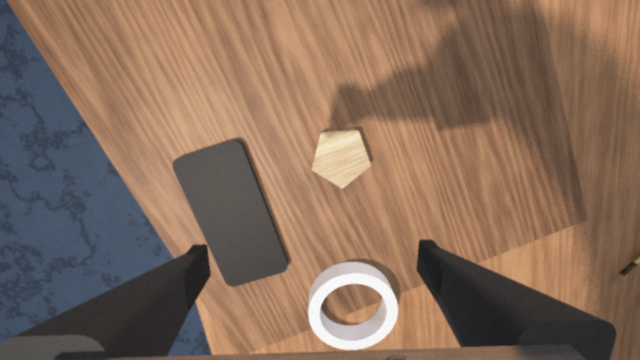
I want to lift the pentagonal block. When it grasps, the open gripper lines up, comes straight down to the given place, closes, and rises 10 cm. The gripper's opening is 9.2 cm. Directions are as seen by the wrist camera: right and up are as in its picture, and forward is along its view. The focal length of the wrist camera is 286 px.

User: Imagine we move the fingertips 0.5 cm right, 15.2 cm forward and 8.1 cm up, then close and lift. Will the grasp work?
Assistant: No
